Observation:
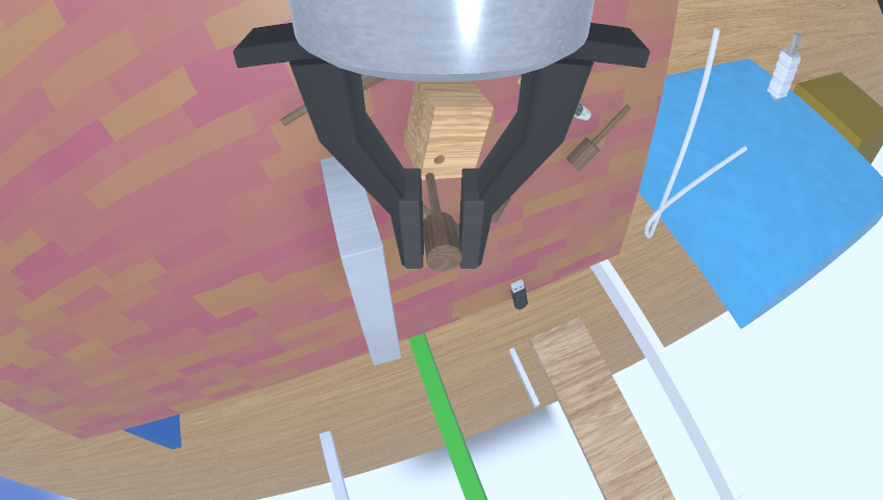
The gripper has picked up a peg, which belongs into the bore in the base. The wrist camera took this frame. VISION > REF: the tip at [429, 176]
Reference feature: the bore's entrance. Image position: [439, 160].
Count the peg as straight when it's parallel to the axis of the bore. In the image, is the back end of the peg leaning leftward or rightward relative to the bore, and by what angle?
Leftward, 8°
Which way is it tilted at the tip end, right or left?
right
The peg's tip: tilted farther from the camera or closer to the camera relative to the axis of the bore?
farther
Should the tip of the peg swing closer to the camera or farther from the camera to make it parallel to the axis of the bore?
closer
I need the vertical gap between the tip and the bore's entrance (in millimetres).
12
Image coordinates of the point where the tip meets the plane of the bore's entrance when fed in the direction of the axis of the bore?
[422, 162]
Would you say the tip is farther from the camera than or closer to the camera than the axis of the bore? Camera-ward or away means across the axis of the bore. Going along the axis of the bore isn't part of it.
closer
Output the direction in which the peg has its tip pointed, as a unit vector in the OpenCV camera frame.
[-0.12, -0.67, 0.74]
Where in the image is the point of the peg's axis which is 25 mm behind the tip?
[435, 206]
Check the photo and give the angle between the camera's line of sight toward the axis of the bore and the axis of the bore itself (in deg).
43
